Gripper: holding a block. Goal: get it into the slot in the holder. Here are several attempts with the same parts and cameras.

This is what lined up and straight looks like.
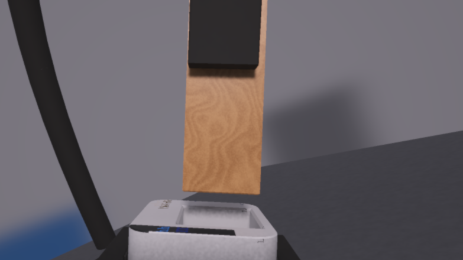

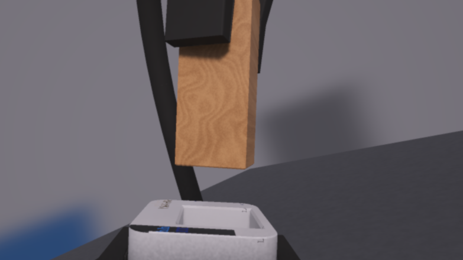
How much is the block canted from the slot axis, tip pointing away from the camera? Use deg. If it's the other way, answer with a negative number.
0
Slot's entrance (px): (218, 215)

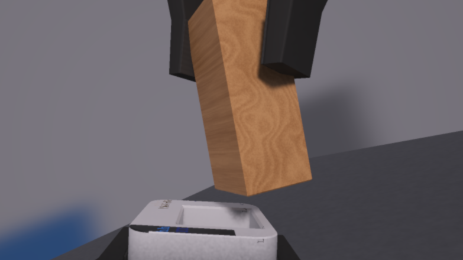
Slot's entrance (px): (218, 215)

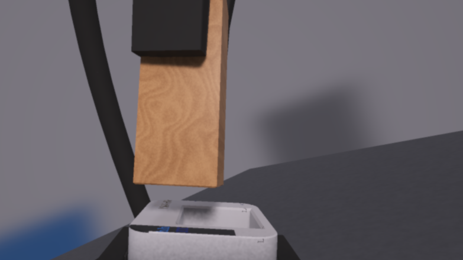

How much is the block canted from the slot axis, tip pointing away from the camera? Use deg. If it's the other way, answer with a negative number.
-7
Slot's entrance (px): (218, 215)
